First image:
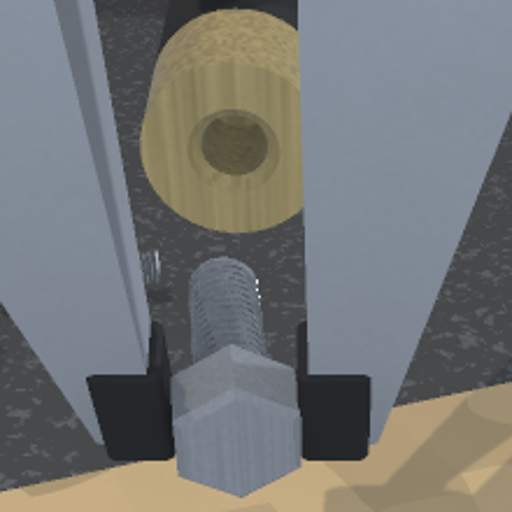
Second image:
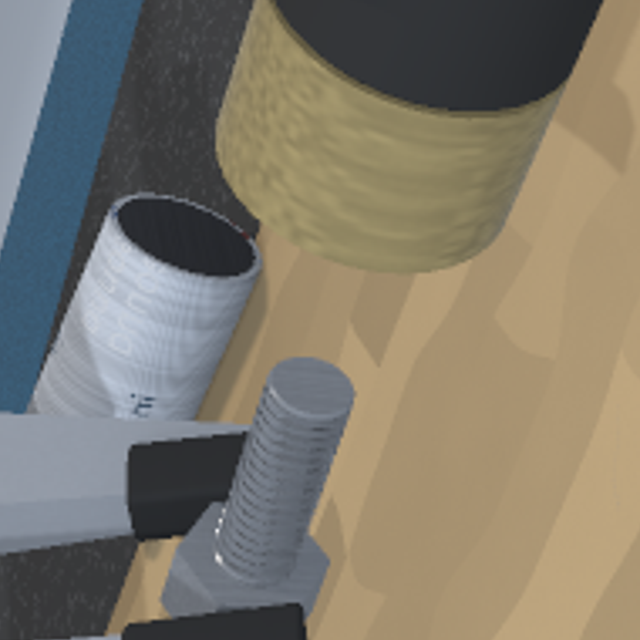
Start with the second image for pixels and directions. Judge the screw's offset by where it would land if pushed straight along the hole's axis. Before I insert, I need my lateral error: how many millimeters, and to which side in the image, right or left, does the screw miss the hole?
2.4 mm, right

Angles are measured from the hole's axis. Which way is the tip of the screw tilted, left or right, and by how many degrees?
Left, 2 degrees

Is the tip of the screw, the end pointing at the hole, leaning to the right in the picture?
No

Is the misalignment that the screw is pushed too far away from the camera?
Yes

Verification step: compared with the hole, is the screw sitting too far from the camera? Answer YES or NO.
YES

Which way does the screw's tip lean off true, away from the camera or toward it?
Away

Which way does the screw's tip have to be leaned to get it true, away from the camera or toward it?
Toward

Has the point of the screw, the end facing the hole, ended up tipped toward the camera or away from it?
Away from it
